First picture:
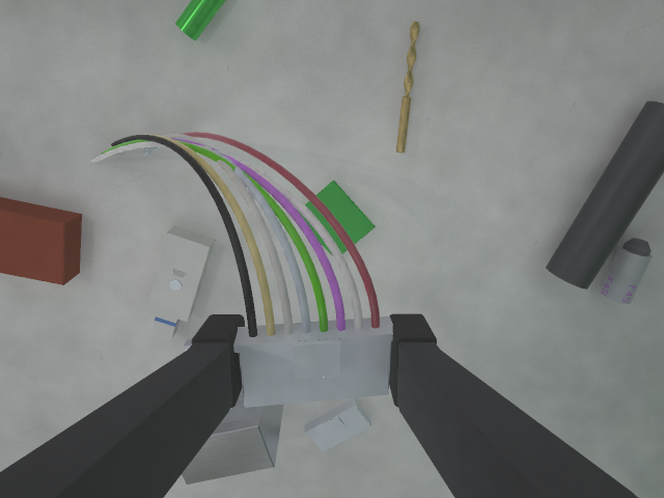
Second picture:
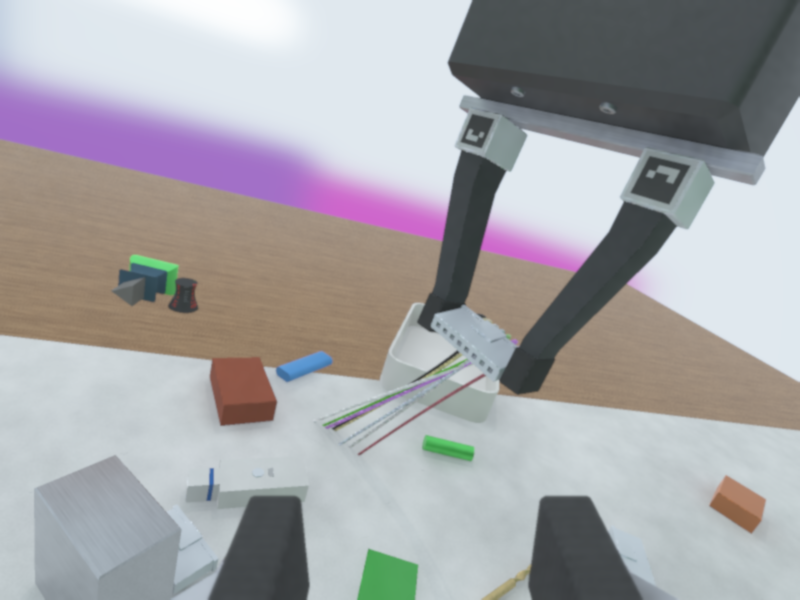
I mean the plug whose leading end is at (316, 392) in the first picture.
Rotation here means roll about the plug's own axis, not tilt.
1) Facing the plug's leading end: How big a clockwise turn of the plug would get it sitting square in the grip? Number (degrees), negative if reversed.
-7
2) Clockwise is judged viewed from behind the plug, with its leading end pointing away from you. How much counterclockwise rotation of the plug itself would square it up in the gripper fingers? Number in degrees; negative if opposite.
-7
